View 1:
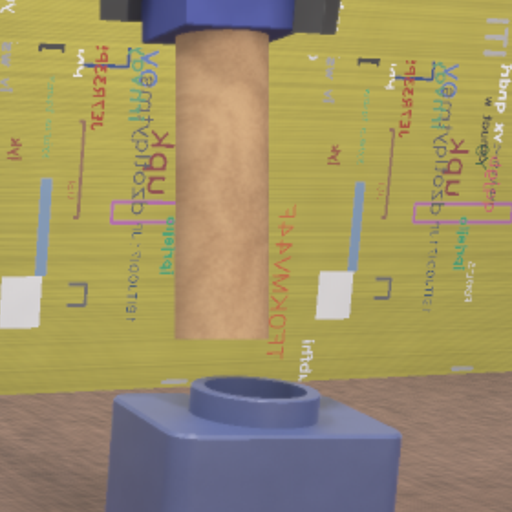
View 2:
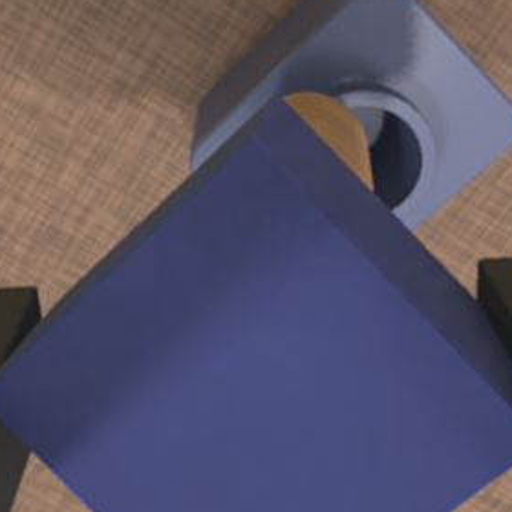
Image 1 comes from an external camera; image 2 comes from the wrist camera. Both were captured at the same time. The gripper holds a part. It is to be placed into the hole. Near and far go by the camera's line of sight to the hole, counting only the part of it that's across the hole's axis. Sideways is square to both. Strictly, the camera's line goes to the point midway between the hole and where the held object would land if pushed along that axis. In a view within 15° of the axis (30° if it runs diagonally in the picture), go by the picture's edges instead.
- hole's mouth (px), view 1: [255, 388]
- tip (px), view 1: [221, 339]
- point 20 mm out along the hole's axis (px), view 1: [260, 326]
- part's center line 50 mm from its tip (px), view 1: [221, 185]
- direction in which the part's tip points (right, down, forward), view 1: [0.00, 1.00, 0.00]
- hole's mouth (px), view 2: [361, 164]
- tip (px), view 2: [307, 151]
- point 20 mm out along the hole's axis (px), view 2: [374, 192]
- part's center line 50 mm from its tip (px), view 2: [295, 206]
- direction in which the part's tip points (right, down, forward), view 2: [0.13, -0.19, 0.97]
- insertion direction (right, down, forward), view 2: [-0.01, -0.31, 0.95]
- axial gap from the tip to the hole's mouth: 12.6 mm
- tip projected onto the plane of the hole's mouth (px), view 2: [302, 136]
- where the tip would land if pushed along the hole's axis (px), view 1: [218, 377]

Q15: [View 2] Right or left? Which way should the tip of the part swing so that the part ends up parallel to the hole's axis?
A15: left

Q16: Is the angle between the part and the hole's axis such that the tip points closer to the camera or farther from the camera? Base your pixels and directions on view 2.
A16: farther

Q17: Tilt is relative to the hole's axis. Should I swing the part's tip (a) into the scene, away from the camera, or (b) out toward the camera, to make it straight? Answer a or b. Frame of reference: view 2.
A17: b

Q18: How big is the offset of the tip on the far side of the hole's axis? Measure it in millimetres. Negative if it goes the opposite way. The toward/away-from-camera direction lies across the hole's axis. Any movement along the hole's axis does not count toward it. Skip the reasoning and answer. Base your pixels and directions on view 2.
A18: -13.2

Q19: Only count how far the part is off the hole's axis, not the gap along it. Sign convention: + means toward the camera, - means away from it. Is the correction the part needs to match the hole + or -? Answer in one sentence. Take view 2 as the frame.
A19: The correction is -.
